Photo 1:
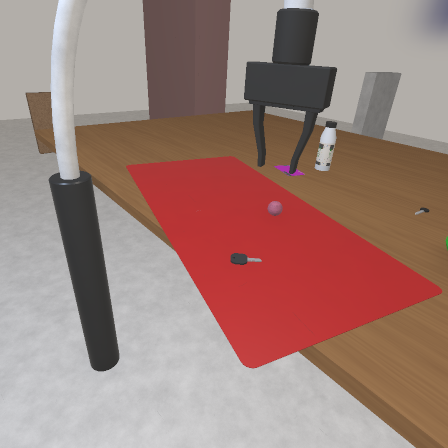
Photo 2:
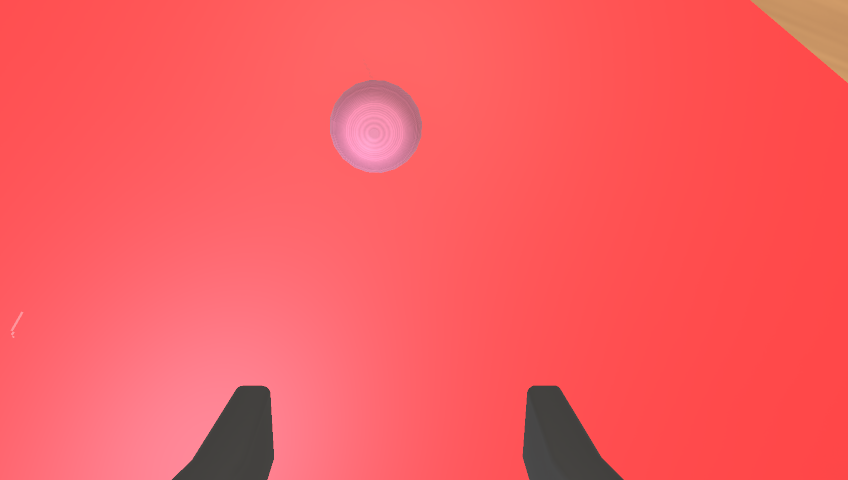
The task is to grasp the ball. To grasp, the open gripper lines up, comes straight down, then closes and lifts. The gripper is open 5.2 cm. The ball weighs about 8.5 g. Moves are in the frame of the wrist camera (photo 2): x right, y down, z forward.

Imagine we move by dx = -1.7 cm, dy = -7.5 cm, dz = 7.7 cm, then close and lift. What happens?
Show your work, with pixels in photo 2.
Open fingertips: [274, 125] and [435, 127]
Their height above the table: 1.7 cm
Way in: clear.
The fingers overlap it by 1.3 cm from their tips.
Width at the pads: 2.8 cm
Once gripped, the pads press on it about 10° from head-on.
Weight: about 8.5 g
Center of mass: [376, 126], 0.1 cm horizontally from the middle of where it's gripped
The pads can hold that.
Answer: It's held firmly, and lifts cleanly.

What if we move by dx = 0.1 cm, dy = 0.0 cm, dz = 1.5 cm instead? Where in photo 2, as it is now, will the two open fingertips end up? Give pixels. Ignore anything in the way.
[291, 406] and [518, 406]

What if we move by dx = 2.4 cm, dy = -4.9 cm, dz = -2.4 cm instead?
[382, 176] and [686, 179]

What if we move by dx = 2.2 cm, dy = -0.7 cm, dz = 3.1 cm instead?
[389, 364] and [593, 364]
